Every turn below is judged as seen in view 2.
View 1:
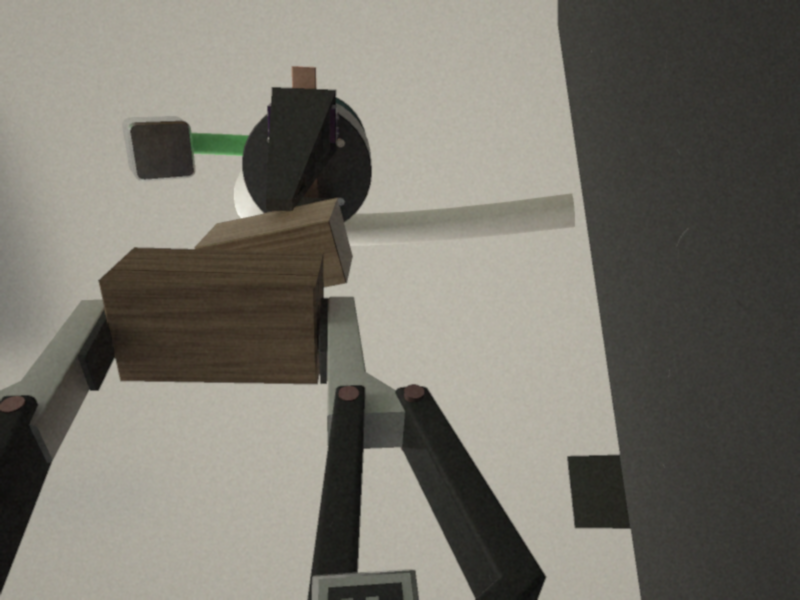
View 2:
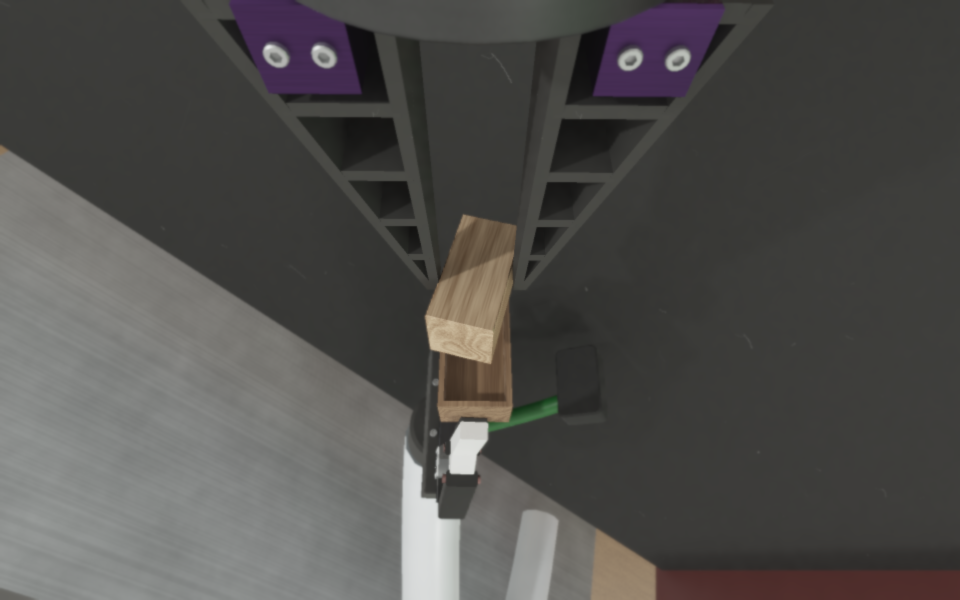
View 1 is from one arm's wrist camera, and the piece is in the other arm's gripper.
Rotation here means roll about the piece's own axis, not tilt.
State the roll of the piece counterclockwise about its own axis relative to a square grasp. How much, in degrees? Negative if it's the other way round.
-15
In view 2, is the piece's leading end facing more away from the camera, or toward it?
Away
